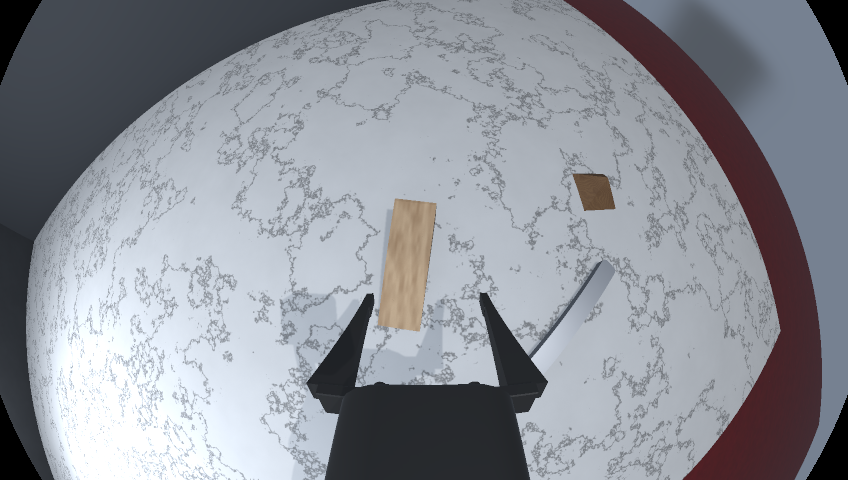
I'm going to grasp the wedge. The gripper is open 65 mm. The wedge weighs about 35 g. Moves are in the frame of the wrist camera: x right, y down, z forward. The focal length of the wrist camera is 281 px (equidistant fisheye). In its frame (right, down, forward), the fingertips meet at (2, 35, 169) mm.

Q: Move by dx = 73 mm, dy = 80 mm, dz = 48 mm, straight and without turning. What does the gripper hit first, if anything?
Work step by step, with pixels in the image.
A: Path of the gripper's tip: (426, 297) to (510, 373)
Height above the table: 67 mm to -6 mm
After 88 mm, a finger hits the wrench at (531, 358).
Answer: The wrench
